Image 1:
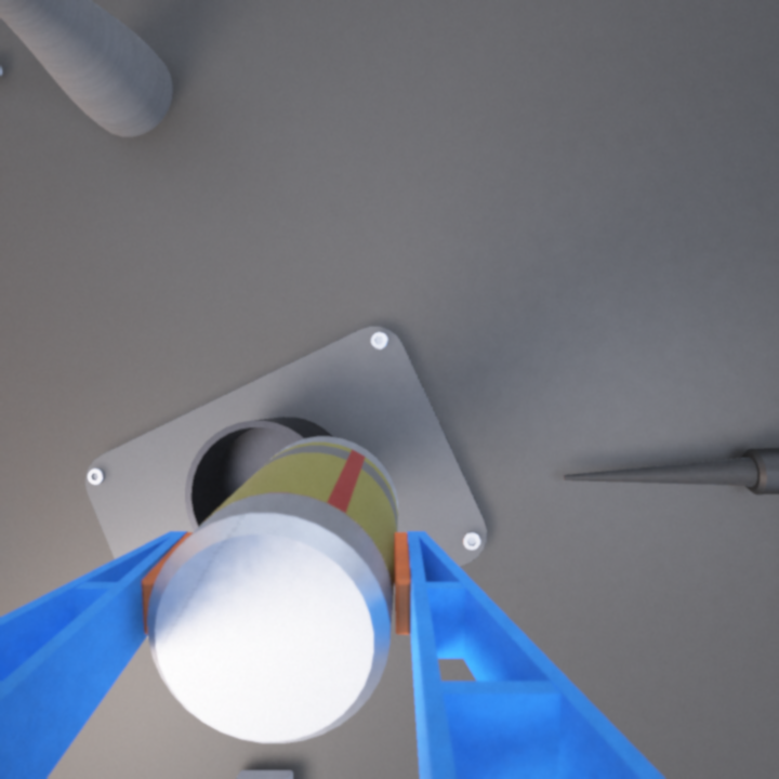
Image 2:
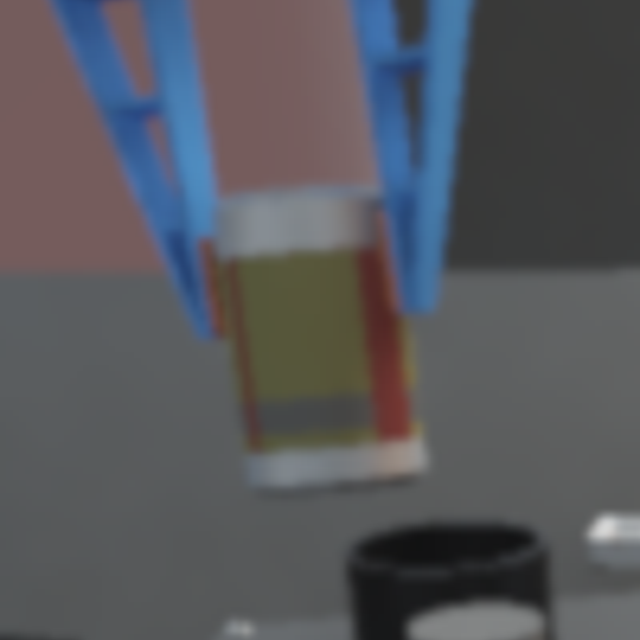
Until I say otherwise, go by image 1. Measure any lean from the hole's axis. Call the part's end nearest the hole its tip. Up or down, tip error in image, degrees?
Up 7.6°
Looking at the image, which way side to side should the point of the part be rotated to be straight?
Right
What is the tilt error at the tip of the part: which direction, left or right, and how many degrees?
Left, 4.8°
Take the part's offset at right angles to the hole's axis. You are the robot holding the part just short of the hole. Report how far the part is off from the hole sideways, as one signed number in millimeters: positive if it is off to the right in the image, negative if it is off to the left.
+19.8 mm
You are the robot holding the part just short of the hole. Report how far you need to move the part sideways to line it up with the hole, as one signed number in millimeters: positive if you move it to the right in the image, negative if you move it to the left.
-19.8 mm
